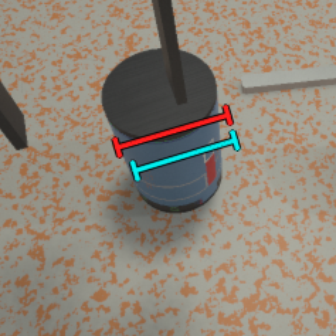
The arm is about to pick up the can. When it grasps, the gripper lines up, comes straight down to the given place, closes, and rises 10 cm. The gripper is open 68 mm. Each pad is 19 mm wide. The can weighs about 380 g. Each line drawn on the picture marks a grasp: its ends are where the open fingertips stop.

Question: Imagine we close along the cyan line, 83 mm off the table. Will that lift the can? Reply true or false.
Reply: false
